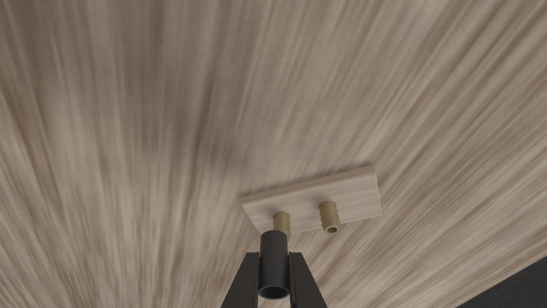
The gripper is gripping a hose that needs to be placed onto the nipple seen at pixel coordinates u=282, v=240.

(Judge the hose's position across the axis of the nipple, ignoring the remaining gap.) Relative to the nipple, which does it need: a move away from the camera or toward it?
away
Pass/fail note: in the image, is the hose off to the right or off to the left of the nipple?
Off to the left
